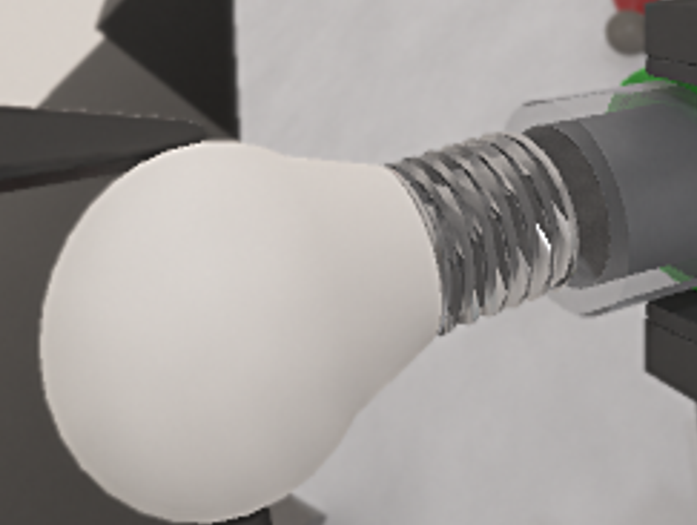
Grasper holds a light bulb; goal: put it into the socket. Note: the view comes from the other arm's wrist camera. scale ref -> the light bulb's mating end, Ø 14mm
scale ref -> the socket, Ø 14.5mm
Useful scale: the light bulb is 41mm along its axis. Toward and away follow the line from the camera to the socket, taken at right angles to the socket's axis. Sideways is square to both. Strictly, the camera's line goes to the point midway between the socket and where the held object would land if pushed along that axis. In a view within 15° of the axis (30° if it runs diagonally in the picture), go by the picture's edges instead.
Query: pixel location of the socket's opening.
(556, 204)
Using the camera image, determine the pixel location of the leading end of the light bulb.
(529, 206)
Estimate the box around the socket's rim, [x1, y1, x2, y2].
[510, 125, 610, 288]
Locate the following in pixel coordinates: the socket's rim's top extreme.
(533, 126)
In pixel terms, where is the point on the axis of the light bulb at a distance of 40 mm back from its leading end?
(65, 365)
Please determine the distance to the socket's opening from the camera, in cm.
8.6 cm
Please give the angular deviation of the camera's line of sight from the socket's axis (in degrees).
55°
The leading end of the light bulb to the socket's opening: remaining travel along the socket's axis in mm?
5 mm
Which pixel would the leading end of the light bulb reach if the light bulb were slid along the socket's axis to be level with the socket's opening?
(571, 197)
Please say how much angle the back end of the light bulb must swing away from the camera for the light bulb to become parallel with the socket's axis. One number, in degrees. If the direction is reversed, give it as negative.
1
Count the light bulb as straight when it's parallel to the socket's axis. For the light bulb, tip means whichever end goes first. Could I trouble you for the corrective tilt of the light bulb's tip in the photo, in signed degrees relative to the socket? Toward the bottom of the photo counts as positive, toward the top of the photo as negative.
+5°
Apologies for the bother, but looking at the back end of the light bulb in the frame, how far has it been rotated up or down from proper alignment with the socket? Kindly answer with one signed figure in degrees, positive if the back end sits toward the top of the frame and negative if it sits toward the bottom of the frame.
-5°
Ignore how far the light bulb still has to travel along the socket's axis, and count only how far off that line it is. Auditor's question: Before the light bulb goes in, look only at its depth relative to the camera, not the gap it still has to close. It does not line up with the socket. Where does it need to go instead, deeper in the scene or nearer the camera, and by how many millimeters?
Deeper in the scene, 3 mm
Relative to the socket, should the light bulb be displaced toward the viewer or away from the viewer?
Away from the viewer
